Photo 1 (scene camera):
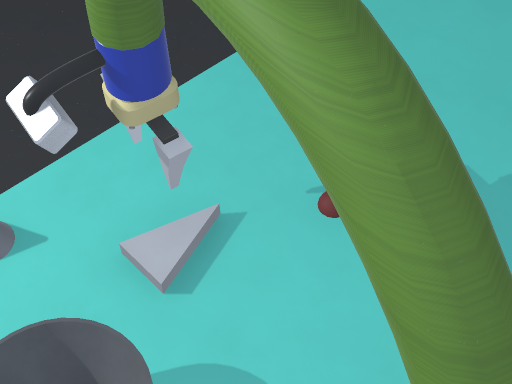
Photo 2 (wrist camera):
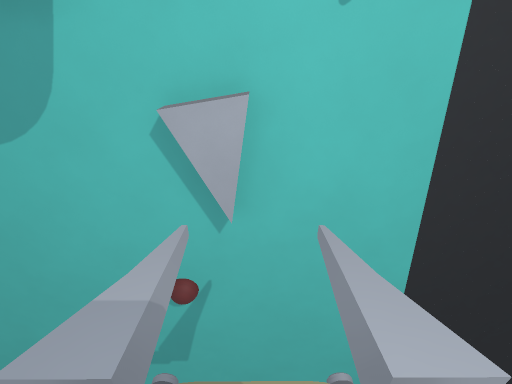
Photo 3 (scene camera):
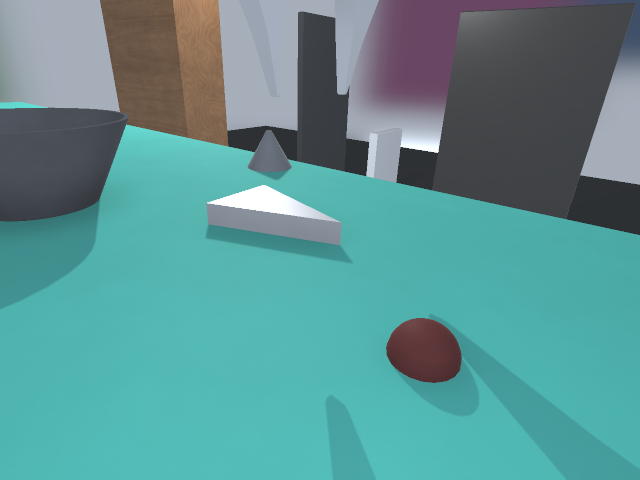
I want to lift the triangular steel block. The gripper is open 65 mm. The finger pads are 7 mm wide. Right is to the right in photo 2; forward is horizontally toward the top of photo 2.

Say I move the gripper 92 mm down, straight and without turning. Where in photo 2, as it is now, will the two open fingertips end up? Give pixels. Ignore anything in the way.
(213, 162) and (292, 162)

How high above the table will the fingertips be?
4 mm

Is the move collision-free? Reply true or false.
false

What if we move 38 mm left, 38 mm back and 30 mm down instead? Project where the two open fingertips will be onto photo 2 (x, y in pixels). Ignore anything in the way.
(148, 250) and (245, 250)

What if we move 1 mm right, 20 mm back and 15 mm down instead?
(199, 243) and (309, 243)

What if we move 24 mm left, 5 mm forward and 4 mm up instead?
(134, 226) and (271, 226)

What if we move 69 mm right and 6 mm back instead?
(324, 238) and (450, 238)
